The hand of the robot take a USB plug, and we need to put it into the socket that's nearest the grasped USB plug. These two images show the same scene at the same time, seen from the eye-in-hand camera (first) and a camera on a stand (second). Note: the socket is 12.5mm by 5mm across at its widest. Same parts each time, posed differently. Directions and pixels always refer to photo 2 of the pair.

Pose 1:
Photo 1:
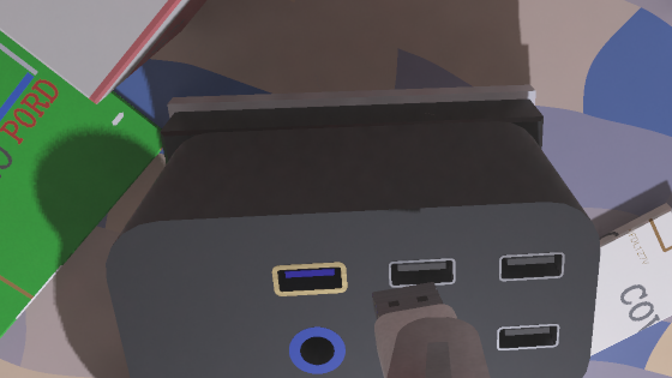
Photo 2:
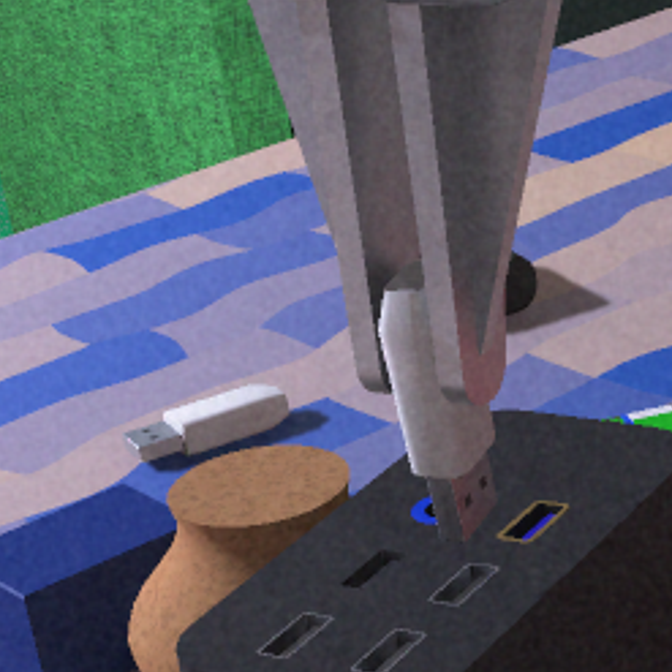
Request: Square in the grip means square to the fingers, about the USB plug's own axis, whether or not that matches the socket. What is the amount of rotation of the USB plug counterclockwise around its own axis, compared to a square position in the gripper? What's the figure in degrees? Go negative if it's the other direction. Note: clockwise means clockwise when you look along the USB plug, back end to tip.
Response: +3.9

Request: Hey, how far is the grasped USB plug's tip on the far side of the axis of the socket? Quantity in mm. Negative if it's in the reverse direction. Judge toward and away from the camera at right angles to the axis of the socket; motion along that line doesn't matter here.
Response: +3.5

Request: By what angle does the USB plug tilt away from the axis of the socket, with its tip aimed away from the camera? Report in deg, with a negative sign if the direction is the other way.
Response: +4.8

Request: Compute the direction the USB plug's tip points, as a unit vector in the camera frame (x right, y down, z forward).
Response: [0.15, 0.81, 0.56]

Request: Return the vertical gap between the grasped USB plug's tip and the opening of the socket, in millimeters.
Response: 8.9 mm

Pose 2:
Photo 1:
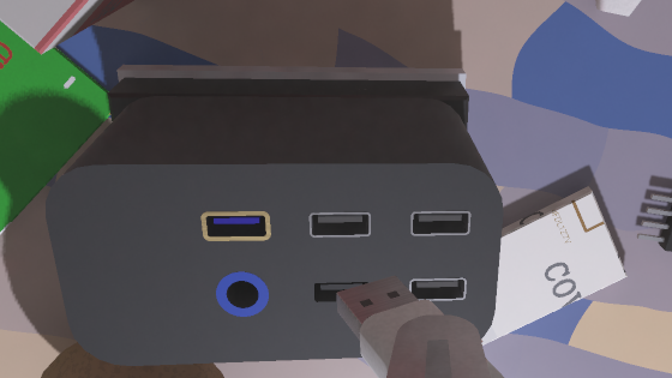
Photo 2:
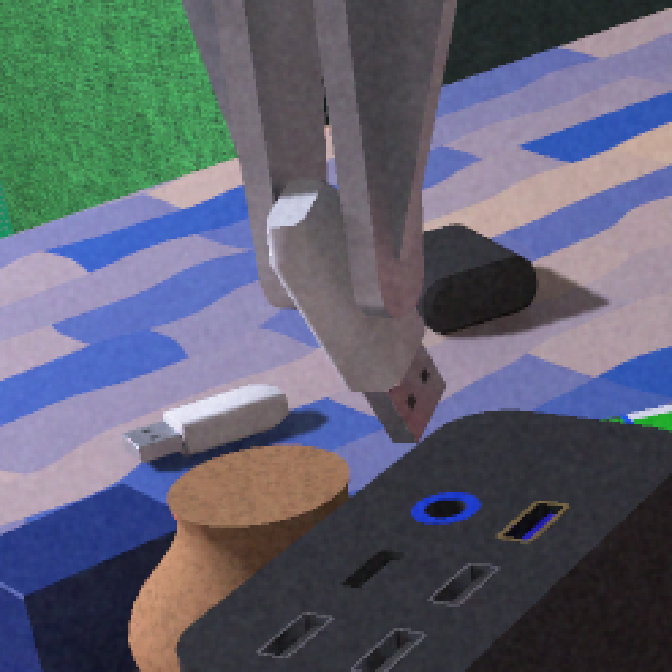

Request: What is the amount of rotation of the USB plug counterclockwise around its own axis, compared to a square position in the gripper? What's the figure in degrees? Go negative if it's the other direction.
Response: +1.3

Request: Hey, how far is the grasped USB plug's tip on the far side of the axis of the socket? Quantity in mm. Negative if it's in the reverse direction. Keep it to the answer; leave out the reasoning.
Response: -3.8

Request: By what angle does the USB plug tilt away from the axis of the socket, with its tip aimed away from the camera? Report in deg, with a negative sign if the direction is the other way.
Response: +16.9

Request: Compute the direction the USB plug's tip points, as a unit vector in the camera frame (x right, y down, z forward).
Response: [0.34, 0.62, 0.71]

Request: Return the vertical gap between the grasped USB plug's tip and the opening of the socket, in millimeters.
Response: 31.1 mm
